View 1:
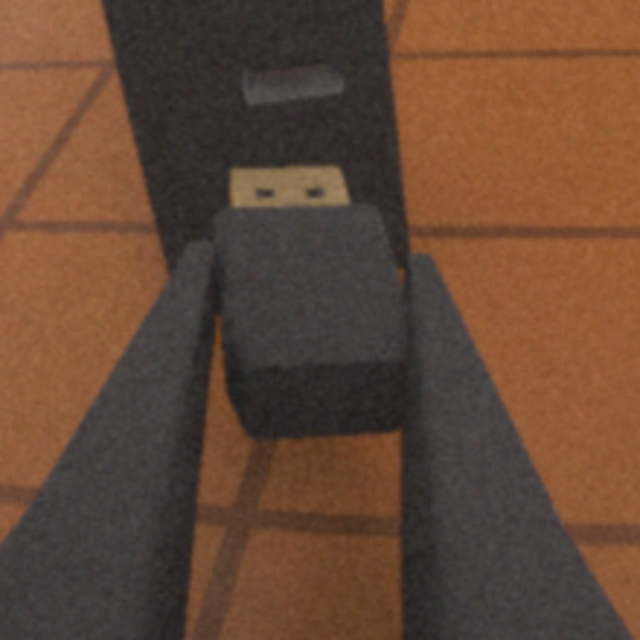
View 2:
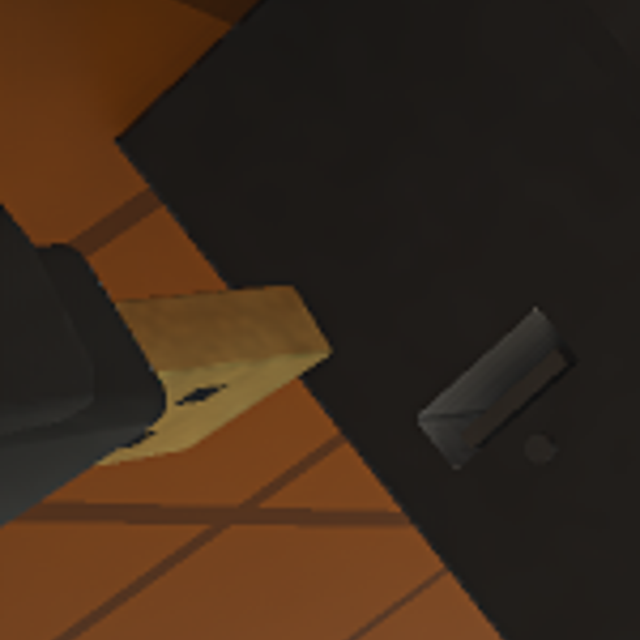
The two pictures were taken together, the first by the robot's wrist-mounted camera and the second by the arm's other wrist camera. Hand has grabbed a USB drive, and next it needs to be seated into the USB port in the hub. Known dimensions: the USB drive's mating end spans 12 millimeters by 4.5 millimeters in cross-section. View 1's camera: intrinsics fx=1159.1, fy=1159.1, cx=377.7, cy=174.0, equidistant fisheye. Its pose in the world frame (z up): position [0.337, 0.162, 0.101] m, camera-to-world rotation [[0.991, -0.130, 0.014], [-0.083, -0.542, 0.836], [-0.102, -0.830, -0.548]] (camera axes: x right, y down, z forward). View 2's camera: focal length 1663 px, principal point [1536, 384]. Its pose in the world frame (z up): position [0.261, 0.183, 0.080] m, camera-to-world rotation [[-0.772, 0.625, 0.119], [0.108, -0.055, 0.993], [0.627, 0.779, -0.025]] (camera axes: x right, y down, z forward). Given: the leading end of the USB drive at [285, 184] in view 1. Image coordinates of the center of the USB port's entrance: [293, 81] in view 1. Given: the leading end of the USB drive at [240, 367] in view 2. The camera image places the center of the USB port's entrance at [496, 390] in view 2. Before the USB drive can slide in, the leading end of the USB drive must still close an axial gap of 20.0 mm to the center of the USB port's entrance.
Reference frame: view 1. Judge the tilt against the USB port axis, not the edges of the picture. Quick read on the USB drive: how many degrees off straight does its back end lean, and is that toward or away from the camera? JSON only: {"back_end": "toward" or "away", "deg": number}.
{"back_end": "toward", "deg": 3}

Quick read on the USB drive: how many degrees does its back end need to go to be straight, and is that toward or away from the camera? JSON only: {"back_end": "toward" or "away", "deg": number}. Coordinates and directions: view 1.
{"back_end": "away", "deg": 3}

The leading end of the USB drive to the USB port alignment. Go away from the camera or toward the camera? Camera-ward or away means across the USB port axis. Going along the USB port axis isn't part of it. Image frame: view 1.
Toward

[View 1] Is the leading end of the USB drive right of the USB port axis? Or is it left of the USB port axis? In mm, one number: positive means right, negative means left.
-1.4

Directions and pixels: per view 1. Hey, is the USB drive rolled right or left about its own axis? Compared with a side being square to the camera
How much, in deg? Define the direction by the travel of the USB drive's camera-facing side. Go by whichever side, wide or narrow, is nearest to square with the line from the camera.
Right, 11°

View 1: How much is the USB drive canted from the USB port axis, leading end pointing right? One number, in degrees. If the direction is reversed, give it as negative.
-5

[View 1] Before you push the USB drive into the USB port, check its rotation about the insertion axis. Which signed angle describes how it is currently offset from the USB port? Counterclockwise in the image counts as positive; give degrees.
-10°

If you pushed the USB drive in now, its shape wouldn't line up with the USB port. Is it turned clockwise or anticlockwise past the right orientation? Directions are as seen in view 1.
It's turned clockwise past it.
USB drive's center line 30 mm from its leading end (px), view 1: [317, 354]
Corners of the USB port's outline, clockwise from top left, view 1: [241, 71], [339, 58], [344, 91], [247, 104]
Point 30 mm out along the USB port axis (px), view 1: [299, 221]
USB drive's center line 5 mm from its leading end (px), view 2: [155, 379]
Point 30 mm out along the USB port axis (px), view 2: [69, 424]
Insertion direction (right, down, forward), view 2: [0.11, -0.06, 0.99]
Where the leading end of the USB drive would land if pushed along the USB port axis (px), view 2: [496, 354]
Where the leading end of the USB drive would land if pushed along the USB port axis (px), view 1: [282, 96]
